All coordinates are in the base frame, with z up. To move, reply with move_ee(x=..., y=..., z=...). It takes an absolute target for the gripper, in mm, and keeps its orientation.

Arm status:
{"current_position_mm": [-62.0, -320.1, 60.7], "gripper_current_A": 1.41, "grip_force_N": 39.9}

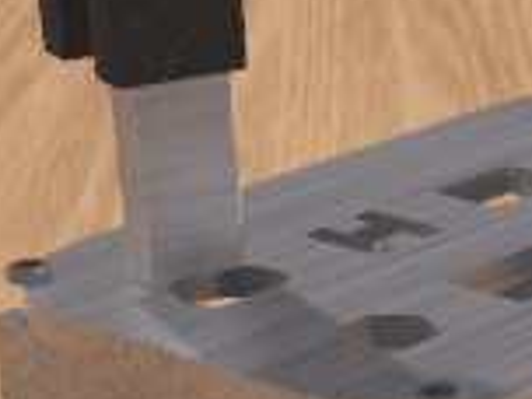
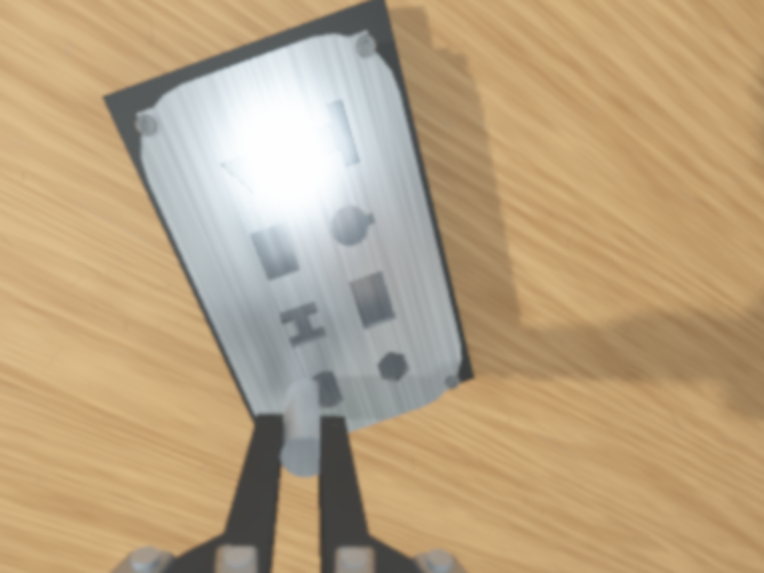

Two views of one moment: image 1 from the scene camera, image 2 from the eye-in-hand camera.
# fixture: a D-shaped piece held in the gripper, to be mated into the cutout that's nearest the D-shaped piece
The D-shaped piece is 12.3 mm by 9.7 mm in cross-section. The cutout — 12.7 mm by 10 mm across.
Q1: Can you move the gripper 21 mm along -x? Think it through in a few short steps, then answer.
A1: Now at [-62.0, -320.1, 60.7]
Move by [-21.0, 0.0, 0.0]
x: -62.0 - 21.0 = -83.0
y: -320.1 + 0.0 = -320.1
z: 60.7 + 0.0 = 60.7
So: move_ee(x=-83.0, y=-320.1, z=60.7)
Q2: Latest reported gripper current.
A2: 1.41 A
